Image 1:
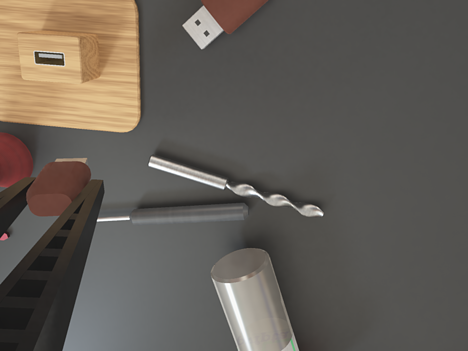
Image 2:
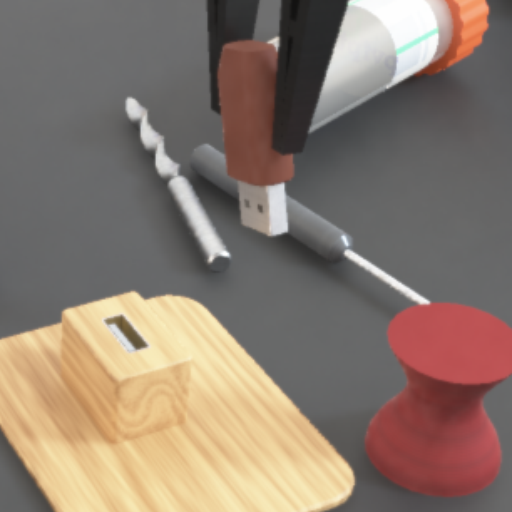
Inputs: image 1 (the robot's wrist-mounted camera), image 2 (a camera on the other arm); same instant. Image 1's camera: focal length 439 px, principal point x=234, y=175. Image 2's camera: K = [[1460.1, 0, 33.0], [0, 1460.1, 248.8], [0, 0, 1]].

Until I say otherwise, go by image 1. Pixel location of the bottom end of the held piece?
x=72, y=163
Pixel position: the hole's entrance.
x=49, y=58
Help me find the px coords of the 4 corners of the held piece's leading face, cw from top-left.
x=56, y=158, x=87, y=157, x=88, y=168, x=57, y=169
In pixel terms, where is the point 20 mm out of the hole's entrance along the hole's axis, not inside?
x=19, y=64
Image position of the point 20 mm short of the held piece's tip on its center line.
x=63, y=181
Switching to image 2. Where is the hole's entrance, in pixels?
x=125, y=333
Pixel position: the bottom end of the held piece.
x=264, y=228
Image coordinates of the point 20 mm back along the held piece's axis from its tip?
x=257, y=140
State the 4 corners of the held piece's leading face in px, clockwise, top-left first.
x=241, y=224, x=258, y=219, x=288, y=232, x=271, y=237
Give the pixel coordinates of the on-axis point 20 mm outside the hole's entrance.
x=129, y=254
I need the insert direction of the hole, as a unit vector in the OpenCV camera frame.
[0.00, 0.83, 0.56]
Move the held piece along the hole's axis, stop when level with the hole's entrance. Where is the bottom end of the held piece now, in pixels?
x=260, y=262
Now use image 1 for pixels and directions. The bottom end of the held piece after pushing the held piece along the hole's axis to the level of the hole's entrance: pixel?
x=82, y=156
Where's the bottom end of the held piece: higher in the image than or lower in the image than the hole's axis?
Lower
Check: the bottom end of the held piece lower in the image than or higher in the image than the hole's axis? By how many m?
0.0404 m lower
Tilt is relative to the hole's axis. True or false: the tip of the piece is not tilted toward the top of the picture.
False
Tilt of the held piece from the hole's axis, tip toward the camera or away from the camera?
Away
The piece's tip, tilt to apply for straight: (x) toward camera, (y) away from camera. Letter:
x
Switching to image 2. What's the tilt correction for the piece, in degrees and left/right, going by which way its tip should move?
10° left
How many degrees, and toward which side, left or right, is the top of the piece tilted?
10 degrees, left
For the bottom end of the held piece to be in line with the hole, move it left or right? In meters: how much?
0.0277 m left
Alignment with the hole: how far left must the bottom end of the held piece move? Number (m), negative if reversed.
0.0277
